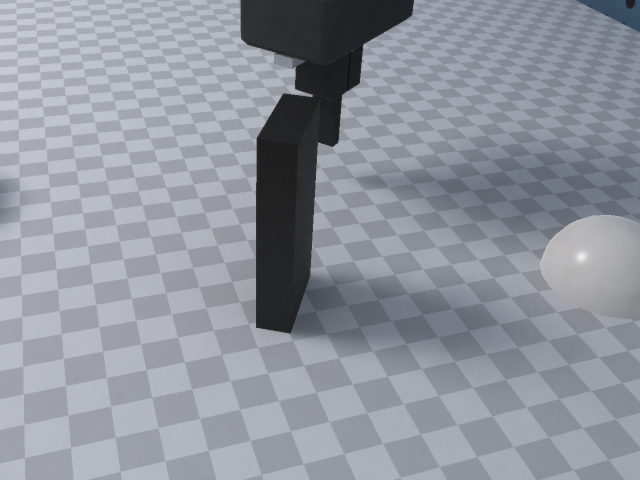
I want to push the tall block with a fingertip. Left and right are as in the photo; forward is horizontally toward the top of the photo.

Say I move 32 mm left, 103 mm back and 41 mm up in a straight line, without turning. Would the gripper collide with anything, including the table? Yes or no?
Yes
